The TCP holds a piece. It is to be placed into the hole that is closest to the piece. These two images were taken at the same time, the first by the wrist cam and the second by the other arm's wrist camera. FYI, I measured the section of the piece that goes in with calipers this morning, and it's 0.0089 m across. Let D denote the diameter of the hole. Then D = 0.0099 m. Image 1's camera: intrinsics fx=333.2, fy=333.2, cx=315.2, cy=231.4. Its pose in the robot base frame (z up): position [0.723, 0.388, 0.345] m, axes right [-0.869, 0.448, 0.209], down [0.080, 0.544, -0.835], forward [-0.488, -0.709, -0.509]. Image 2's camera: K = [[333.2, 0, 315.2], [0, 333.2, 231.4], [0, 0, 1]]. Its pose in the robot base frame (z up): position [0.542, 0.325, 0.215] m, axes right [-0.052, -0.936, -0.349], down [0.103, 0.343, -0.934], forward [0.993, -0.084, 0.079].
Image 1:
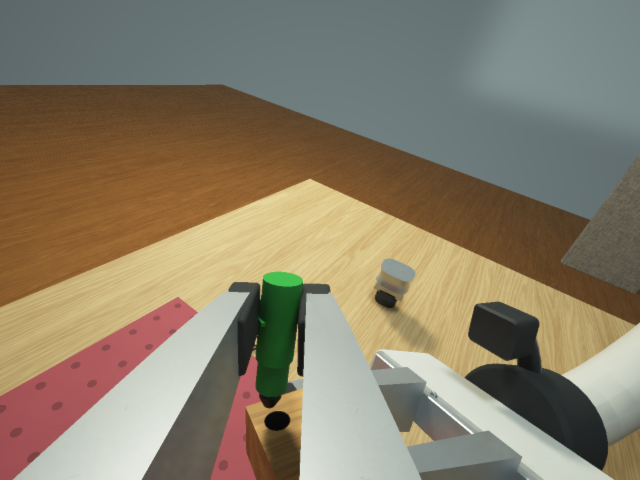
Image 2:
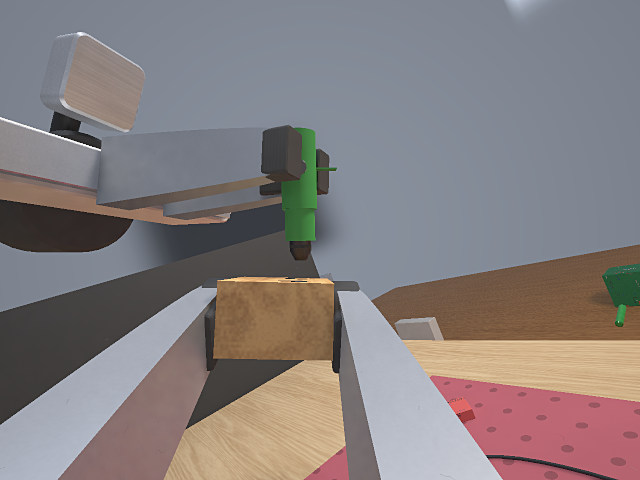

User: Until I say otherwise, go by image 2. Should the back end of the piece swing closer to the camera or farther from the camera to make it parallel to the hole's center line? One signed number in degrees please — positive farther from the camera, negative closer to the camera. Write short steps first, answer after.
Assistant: If it were straight, the piece would be seen about 91° from end-on
It's seen about 86° from end-on
Its back end leans 91 - 86 = 5° closer to the camera, so its tip points farther from the camera
Answer: 5

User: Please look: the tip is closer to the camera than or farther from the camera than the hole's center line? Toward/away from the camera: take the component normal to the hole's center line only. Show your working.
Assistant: Image 2: tip at (300, 260), hole at (296, 278)
Image 1: tip at (269, 403), hole at (277, 420)
Let g be the gap along the axis, d the offset away from image 2's camera, and s the offset to the right in image 2
s ≈ 1.7 mm
In image 2 it looks 7.6 mm out along the axis: 1.0 g + 0.04 d = 7.6
In image 1 it looks -3.2 mm across the axis (right is positive): -0.92 d - 0.4 s = -3.2
Solving: g = 7.5 mm, d = 2.7 mm
Answer: Farther

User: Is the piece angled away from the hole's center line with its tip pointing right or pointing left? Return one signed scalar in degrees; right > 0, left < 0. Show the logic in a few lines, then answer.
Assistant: Tip at (300, 260)
30 mm back along its center line: (299, 187)
If it were straight, that would be at (302, 188)
The difference has a component of 3.7 px left
At about 2.4 px/mm, that's 3.7 / 2.4 = 1.5 mm
Its back end leans asin(1.5 / 30) = 3° that way, so its tip points right
Answer: 3
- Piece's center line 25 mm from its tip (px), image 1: (275, 346)
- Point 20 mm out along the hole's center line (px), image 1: (277, 375)
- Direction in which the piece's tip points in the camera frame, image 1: [-0.12, 0.97, 0.21]
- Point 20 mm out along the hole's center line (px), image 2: (297, 229)
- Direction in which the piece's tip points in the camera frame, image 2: [0.02, 1.00, -0.02]
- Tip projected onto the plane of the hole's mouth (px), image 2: (300, 278)
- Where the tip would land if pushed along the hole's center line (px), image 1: (269, 420)
